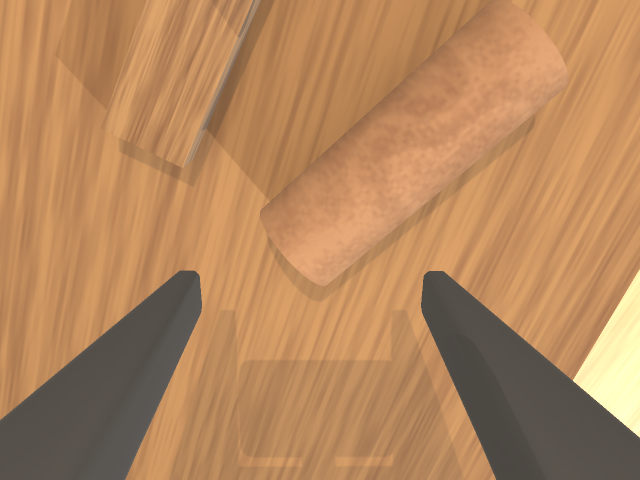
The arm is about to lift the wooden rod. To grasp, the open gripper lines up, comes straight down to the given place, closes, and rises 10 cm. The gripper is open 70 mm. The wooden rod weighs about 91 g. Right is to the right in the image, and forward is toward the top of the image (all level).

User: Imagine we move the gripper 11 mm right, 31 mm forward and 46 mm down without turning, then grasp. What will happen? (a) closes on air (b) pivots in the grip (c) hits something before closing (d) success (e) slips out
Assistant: c

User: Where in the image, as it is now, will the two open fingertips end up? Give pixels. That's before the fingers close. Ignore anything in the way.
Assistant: (248, 163) and (430, 164)
